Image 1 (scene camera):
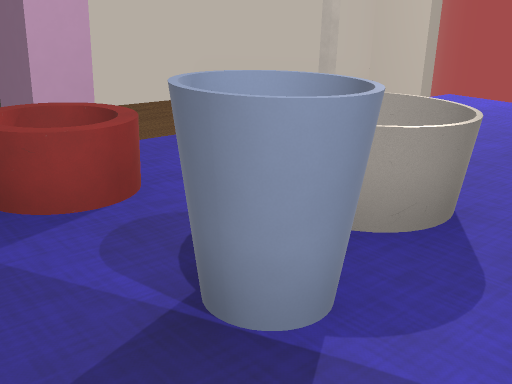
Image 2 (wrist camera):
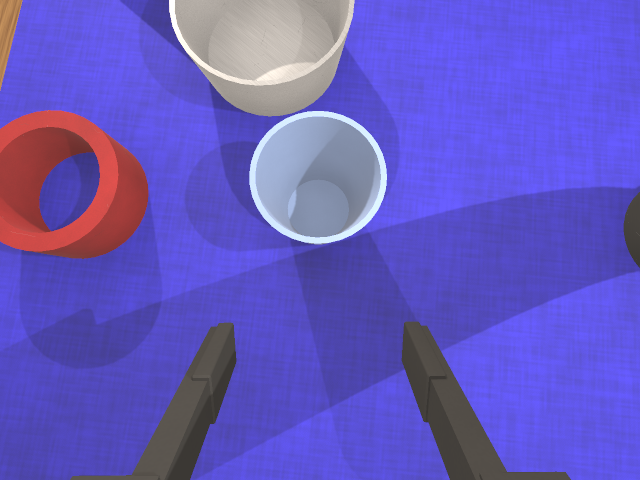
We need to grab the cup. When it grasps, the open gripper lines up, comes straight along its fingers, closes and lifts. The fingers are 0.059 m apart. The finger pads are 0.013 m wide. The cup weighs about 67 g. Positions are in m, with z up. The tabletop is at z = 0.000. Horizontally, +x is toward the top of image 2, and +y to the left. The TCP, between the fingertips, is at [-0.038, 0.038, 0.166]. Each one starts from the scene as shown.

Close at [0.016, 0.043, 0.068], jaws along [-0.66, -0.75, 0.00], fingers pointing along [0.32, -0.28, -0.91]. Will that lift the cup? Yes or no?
No

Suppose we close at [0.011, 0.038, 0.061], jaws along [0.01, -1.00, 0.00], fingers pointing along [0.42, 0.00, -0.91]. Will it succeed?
No

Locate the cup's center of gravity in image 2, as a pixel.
[318, 196]

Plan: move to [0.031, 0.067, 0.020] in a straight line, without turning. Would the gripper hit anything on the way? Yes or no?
Yes

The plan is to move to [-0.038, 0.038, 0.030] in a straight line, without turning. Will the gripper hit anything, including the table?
No

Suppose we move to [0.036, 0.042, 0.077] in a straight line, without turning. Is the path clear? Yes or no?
No
